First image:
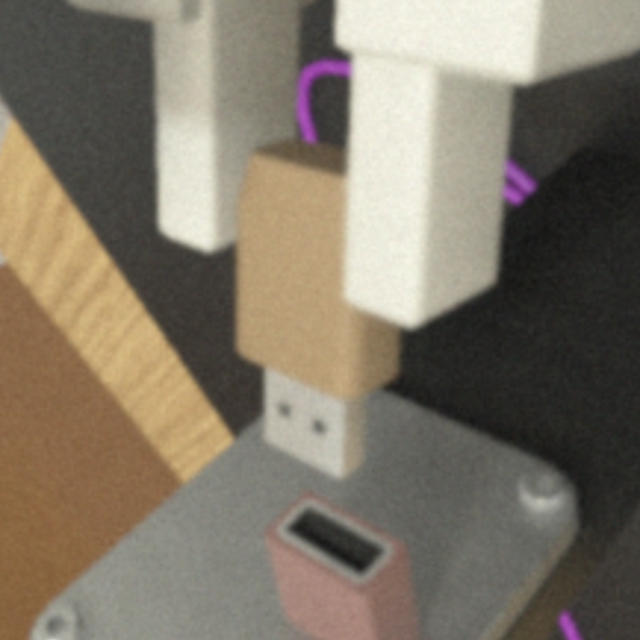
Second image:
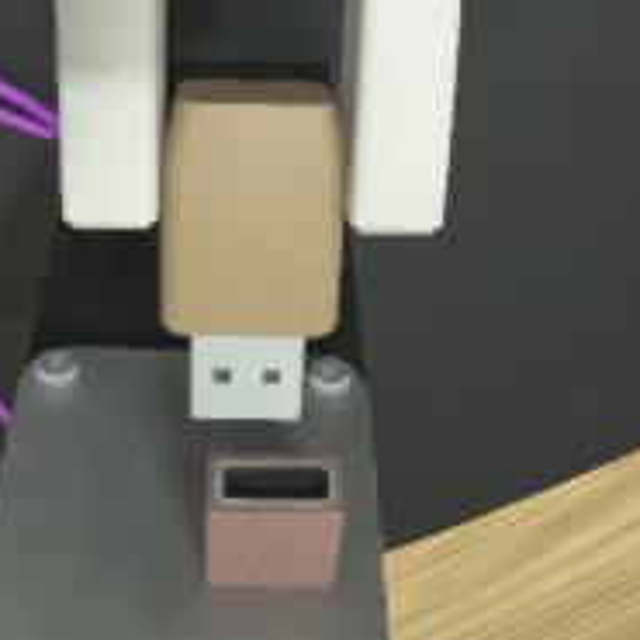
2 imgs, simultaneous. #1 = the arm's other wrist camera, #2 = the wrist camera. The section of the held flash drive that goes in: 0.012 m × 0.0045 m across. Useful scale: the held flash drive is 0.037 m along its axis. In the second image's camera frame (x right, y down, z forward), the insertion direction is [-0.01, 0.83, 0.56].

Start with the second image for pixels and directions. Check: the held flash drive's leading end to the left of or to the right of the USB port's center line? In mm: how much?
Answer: 4 mm left
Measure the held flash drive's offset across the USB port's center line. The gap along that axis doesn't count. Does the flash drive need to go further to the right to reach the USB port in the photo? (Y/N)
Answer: Y
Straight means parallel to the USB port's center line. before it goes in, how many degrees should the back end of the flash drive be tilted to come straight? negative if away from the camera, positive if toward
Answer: +16°
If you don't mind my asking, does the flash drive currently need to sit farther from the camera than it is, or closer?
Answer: closer
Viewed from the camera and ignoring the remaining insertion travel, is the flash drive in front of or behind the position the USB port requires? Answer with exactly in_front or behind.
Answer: behind
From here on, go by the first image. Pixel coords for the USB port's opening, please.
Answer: (334, 539)
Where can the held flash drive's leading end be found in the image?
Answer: (312, 452)
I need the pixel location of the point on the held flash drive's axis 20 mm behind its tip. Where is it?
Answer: (317, 299)
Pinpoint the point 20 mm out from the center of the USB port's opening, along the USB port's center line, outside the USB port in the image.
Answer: (308, 416)
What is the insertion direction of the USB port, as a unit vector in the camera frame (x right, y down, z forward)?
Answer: [0.17, 0.85, 0.50]
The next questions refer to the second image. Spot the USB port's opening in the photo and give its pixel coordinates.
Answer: (275, 483)
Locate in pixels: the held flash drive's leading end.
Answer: (244, 409)
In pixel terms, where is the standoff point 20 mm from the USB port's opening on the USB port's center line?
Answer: (285, 366)
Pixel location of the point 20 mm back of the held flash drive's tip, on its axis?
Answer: (250, 247)
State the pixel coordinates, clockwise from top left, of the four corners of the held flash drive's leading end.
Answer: (191, 397), (297, 399), (299, 420), (190, 419)
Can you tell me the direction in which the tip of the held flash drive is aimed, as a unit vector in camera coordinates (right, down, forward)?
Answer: [-0.01, 0.95, 0.32]
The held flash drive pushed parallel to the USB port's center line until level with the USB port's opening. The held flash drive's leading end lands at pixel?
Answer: (242, 463)
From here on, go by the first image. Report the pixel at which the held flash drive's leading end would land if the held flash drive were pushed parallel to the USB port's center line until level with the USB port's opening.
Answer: (324, 509)
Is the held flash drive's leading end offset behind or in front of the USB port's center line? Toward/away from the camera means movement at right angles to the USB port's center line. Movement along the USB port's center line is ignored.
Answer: Behind
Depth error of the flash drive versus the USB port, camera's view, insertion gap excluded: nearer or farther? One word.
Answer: farther
